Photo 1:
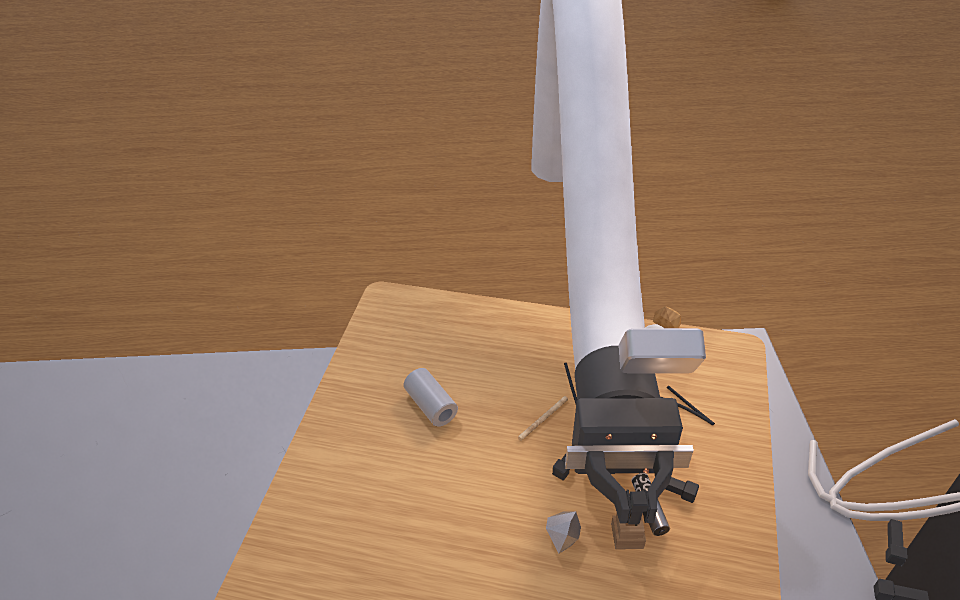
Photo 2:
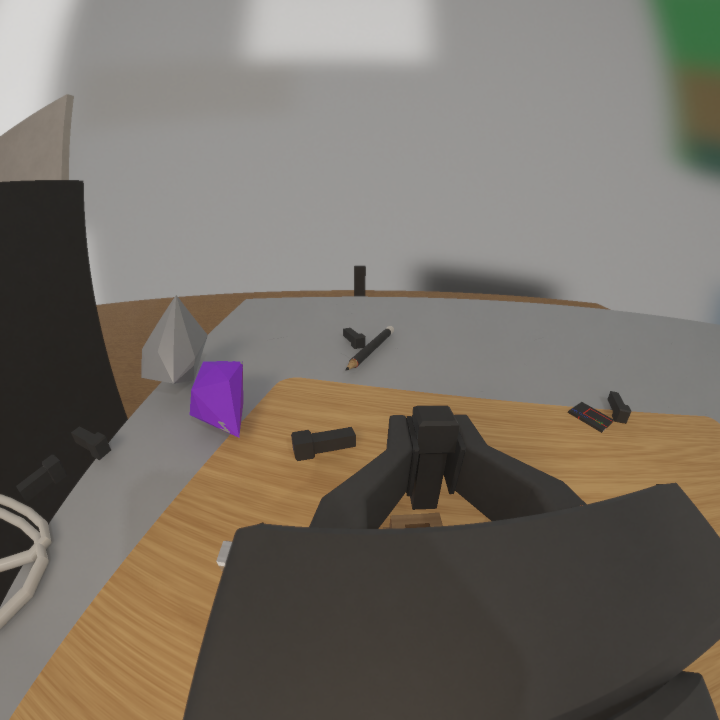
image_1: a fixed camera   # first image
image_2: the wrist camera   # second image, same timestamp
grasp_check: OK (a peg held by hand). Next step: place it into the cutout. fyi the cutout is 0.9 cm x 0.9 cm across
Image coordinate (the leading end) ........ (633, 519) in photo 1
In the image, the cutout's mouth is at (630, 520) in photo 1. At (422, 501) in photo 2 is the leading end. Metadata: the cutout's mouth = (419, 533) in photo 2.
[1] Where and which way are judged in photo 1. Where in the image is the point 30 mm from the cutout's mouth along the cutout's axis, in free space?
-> (635, 499)
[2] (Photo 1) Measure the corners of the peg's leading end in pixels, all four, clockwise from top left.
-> (626, 514), (637, 514), (639, 524), (628, 524)
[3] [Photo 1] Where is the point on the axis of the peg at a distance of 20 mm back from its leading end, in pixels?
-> (636, 507)
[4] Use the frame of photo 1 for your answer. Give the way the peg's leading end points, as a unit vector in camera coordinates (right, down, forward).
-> [0.01, 0.66, 0.75]
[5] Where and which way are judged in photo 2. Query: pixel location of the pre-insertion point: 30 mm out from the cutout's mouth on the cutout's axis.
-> (432, 473)
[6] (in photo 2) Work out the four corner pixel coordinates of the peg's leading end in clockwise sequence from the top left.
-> (409, 493), (432, 492), (436, 508), (412, 509)
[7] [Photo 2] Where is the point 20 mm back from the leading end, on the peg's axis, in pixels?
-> (430, 453)
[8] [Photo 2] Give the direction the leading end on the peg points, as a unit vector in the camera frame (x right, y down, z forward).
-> [-0.02, 0.95, 0.32]
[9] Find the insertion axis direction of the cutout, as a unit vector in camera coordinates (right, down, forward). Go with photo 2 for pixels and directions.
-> [-0.01, 0.91, 0.41]
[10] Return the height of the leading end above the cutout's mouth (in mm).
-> 11
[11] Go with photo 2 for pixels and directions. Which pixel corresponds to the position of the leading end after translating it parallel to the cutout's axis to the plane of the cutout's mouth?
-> (418, 521)
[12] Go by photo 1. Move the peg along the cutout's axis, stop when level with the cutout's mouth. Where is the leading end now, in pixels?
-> (631, 527)
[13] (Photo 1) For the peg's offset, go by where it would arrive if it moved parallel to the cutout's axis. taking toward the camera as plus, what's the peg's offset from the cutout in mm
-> +6 mm
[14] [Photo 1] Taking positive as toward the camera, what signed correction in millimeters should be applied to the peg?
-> -6 mm
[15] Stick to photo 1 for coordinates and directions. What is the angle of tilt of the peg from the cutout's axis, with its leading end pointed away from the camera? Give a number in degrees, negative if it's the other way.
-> +5.3
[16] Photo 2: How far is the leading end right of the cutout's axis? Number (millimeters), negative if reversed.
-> -1
